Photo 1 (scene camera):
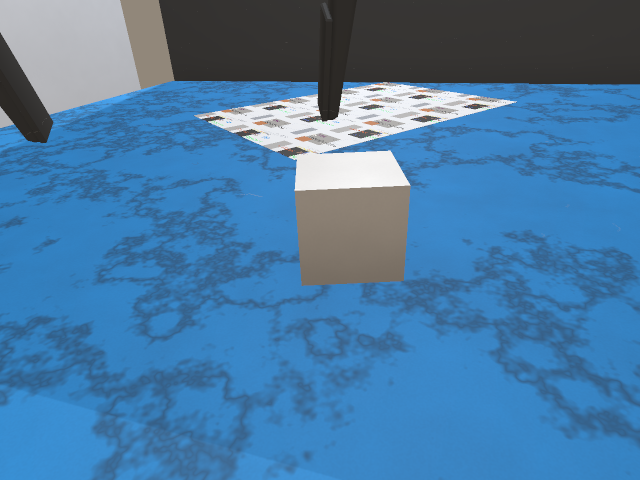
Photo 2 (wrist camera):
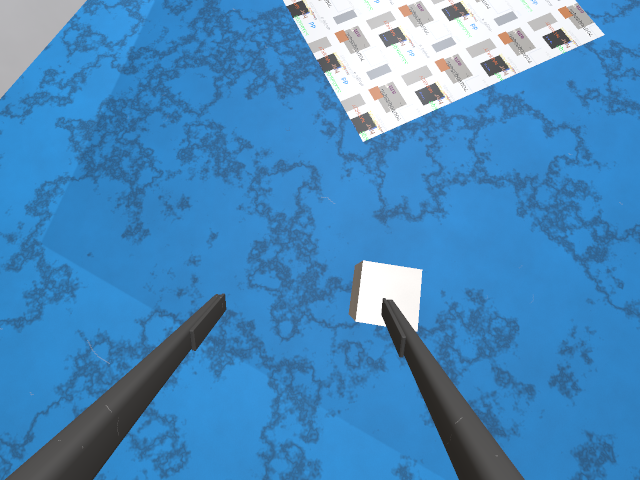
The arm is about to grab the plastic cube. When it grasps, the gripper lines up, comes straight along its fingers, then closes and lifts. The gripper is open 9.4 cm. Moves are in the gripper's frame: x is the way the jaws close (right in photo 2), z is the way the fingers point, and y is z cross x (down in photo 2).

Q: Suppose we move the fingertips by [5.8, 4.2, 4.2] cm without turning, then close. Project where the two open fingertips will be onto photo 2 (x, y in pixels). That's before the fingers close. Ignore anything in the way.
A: [320, 325] and [436, 328]

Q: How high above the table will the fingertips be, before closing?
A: 1.2 cm

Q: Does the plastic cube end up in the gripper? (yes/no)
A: no

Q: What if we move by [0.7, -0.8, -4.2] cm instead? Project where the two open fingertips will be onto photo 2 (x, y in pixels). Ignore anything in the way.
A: [203, 334] and [423, 341]

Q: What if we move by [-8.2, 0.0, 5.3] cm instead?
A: [151, 266] and [266, 270]
